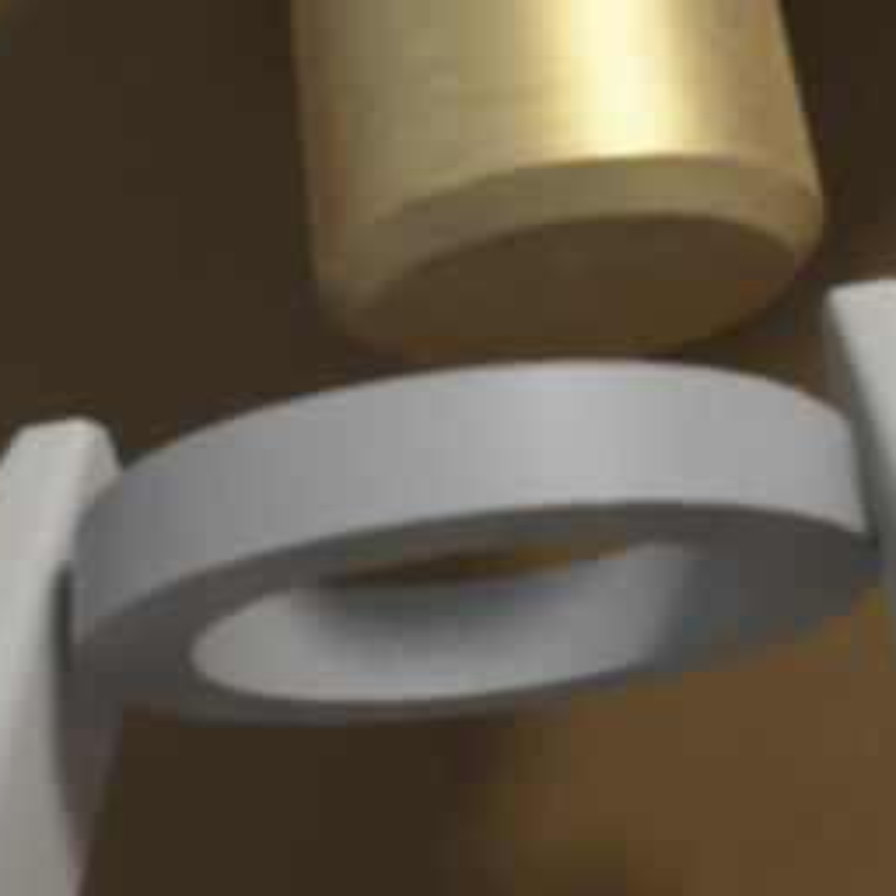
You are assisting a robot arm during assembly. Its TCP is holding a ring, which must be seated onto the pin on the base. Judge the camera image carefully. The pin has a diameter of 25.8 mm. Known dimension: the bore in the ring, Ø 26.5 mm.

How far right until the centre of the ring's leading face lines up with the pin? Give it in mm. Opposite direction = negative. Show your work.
Leading end at (471, 508), pin at (578, 300)
Gap along the axis ≈ 9.6 mm
Pushed straight on, it lands at (448, 317)
Its miss has a component of 130.6 px left
Scale that way ≈ 20.06 px/mm
Offset = 130.6 / 20.06 = 6.5 mm
Answer: 6.5
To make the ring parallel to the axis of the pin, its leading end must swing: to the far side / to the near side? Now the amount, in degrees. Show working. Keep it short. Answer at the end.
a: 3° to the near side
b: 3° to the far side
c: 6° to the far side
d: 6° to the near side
If it were straight, the ring would be seen about 76° from end-on
It's seen about 73° from end-on
Its back end leans 76 - 73 = 3° to the near side, so its leading end points to the far side
Answer: a
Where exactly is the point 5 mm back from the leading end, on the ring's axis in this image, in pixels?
(483, 615)
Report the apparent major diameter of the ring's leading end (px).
785 px
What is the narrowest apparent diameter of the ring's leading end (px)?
239 px
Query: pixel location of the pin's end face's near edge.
(574, 218)
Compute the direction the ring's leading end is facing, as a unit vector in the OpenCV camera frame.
[-0.12, -0.85, 0.51]
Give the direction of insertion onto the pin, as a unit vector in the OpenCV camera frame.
[-0.13, -0.87, 0.47]
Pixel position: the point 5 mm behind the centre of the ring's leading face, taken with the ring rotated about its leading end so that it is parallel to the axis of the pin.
(484, 616)
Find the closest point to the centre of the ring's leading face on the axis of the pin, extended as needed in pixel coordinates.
(607, 490)
